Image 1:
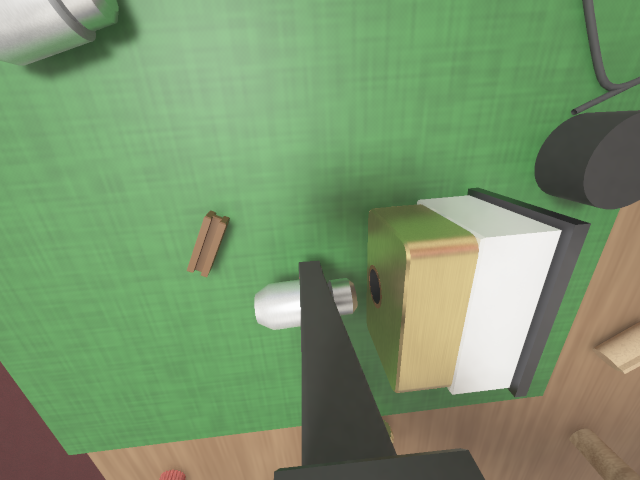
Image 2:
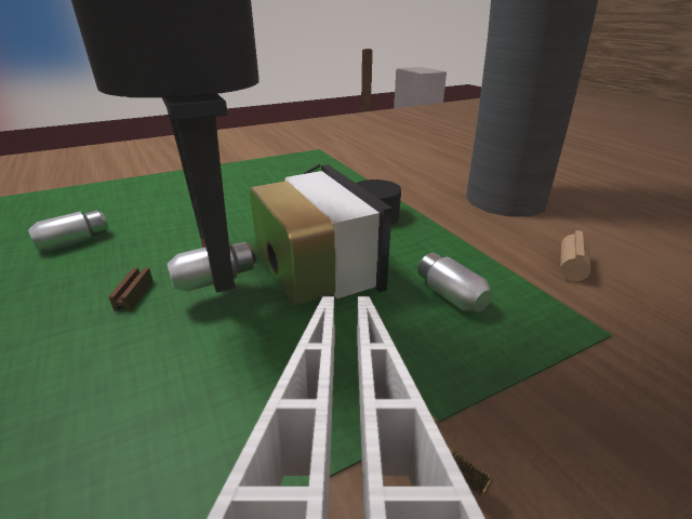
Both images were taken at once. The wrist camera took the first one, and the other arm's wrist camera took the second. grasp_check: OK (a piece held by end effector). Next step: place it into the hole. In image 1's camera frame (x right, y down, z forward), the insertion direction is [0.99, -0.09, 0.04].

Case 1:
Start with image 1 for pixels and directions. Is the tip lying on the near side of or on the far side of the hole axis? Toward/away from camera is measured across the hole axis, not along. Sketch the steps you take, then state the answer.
Image 1: tip at (354, 295), hole at (374, 286)
Image 2: tip at (252, 254), hole at (272, 257)
Let g be the gap along the axis, d the offset away from image 1's camera, and s the offset downward in image 1
s ≈ 3.3 mm
In image 1 it looks 10.6 mm out along the axis: 0.97 g + 0.26 d = 10.6
In image 2 it looks -4.8 mm across the axis (down is positive): 1.0 d - 0.06 s = -4.8
Solving: g = 12.2 mm, d = -4.6 mm
=> near side
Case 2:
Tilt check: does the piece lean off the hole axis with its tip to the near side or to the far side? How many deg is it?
near side, 1 deg
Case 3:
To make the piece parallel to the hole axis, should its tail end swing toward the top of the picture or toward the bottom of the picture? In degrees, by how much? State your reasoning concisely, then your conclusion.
Tip at (354, 295)
30 mm back along its center line: (295, 303)
If it were straight, that would be at (295, 301)
The difference has a component of 1.9 px toward the bottom of the picture
At about 2.04 px/mm, that's 1.9 / 2.04 = 0.9 mm
Its tail end leans asin(0.9 / 30) = 2° that way, so its tip points toward the top of the picture
=> up, 2 deg
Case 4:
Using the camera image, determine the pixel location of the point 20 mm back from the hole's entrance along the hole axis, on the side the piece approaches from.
(337, 290)
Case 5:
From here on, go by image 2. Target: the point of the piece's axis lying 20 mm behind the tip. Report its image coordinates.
(220, 262)
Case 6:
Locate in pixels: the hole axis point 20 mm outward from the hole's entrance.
(241, 265)
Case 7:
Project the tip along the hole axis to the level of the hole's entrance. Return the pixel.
(271, 250)
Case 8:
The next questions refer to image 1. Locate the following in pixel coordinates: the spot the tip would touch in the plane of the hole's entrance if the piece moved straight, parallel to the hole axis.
(378, 292)
